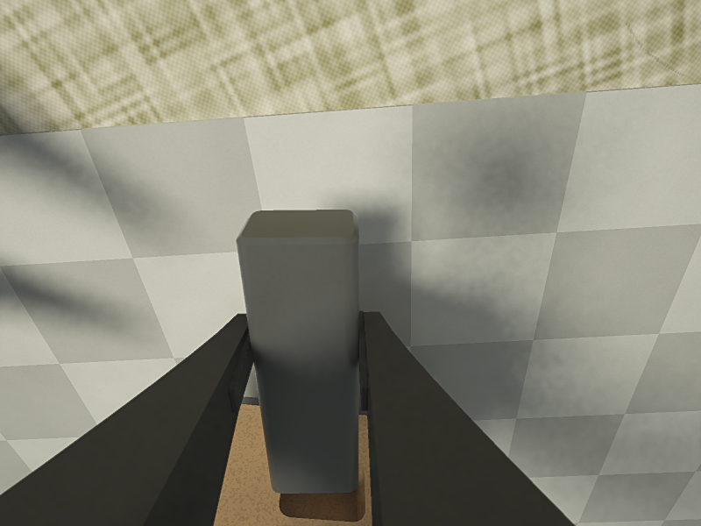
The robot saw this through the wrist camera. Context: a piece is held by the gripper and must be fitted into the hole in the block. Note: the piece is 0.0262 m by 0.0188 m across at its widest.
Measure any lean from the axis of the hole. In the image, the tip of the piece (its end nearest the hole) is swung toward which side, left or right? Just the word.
right
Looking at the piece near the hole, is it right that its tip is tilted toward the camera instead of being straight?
Yes
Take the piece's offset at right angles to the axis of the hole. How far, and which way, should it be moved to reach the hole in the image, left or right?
3.4 mm right
